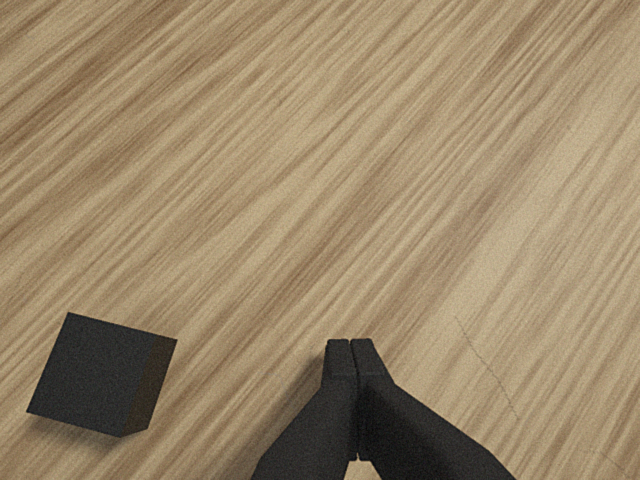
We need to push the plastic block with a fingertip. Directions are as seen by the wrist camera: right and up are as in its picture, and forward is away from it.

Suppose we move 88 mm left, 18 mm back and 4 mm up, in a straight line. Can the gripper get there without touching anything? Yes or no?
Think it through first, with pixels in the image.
Path of the gripper's tip: (349, 375) to (28, 383)
Height above the table: 7 mm to 24 mm
After 52 mm, a finger hits the plastic block at (146, 358).
Answer: No
